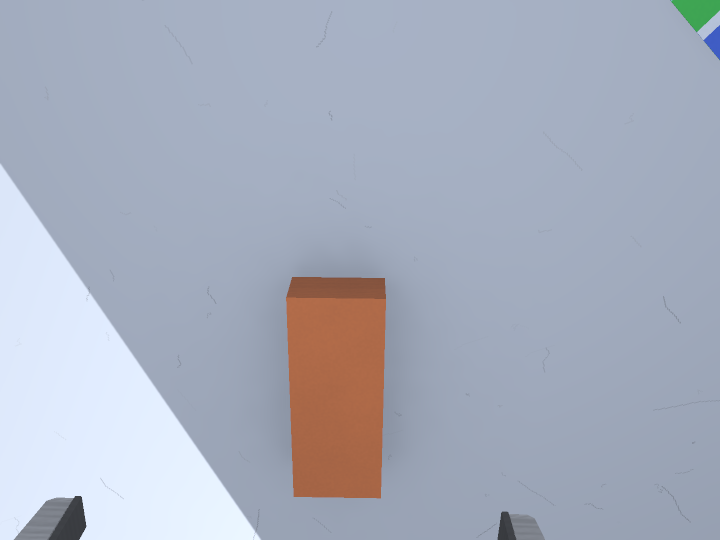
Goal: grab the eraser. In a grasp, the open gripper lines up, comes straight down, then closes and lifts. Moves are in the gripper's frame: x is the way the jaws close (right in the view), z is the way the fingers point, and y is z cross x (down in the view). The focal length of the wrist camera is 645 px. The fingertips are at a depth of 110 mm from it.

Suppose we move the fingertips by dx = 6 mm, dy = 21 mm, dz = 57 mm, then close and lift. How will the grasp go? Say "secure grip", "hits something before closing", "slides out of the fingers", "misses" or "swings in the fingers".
secure grip

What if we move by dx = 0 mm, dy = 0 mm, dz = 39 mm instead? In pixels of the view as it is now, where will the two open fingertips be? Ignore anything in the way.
(154, 388) and (467, 400)

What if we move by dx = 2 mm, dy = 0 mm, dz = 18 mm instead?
(134, 445) and (493, 458)
